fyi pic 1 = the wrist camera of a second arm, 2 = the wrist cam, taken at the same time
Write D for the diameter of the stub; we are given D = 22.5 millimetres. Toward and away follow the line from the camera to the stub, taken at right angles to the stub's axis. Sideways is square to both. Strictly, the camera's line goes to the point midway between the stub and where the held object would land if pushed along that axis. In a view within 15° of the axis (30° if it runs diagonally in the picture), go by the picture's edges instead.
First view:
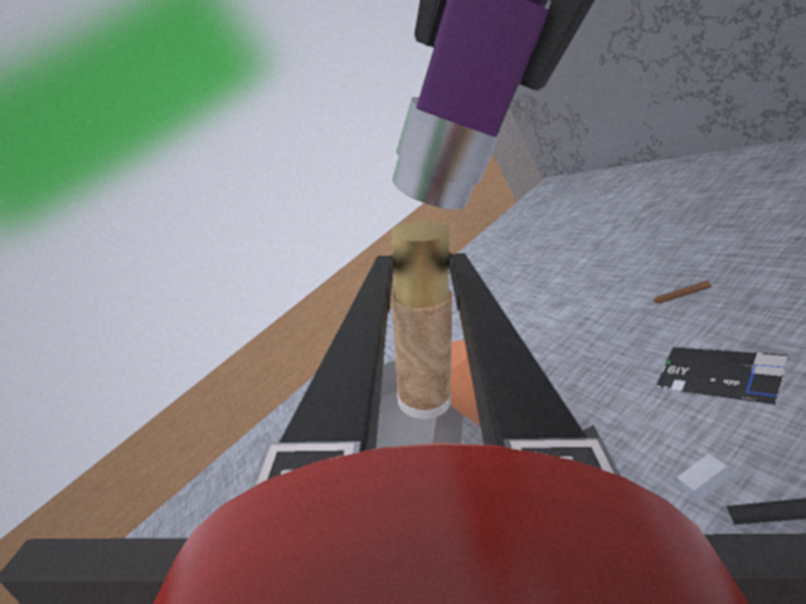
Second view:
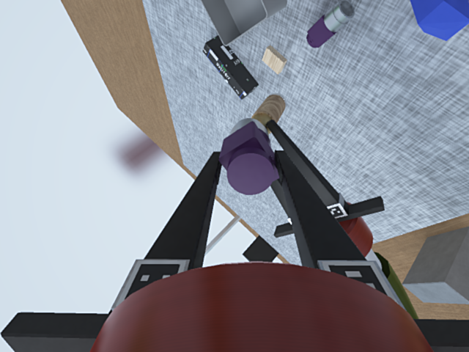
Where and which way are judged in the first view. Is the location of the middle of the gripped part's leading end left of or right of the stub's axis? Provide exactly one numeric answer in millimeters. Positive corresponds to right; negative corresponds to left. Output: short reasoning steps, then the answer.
Leading end at (429, 190), stub at (420, 230)
Gap along the axis ≈ 13.5 mm
Pushed straight on, it lands at (429, 224)
Its miss has a component of 9.6 px right
Scale that way ≈ 2.56 px/mm
Offset = 9.6 / 2.56 = 3.8 mm
So: 3.8

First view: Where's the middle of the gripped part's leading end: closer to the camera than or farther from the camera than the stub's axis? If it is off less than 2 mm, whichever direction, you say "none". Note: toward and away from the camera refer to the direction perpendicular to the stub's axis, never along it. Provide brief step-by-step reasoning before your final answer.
The first view: leading end at (429, 190), stub at (420, 230)
The second view: leading end at (248, 135), stub at (253, 136)
Let g be the gap along the axis, d the offset away from the first view's camera, and s the offset to the right in the first view
s ≈ 3.7 mm
In the first view it looks 14.7 mm out along the axis: 0.94 g + 0.34 d = 14.7
In the second view it looks -4.0 mm across the axis (right is positive): -0.92 d + 0.4 s = -4.0
Solving: g = 13.5 mm, d = 6.0 mm
So: Farther

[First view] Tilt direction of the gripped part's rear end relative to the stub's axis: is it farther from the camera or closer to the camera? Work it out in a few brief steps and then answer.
If it were straight, the gripped part would be seen about 75° from end-on
It's seen about 71° from end-on
Its rear end leans 75 - 71 = 4° closer to the camera, so its leading end points farther from the camera
So: Closer

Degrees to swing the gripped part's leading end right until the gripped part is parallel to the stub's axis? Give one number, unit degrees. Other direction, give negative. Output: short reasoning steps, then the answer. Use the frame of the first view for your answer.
Leading end at (429, 190)
50 mm back along its center line: (481, 43)
If it were straight, that would be at (427, 35)
The difference has a component of 53.5 px right
At about 3.17 px/mm, that's 53.5 / 3.17 = 16.9 mm
Its rear end leans asin(16.9 / 50) = 20° that way, so its leading end points left
So: 20
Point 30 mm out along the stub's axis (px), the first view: (418, 148)
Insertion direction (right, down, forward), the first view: [0.04, 0.87, 0.50]
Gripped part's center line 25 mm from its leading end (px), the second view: (249, 146)
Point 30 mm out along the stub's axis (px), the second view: (243, 152)
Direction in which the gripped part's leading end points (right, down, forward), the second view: [0.04, -0.47, 0.88]
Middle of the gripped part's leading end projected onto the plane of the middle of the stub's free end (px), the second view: (253, 128)

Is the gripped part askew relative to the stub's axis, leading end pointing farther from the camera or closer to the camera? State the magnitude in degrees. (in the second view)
17 deg farther
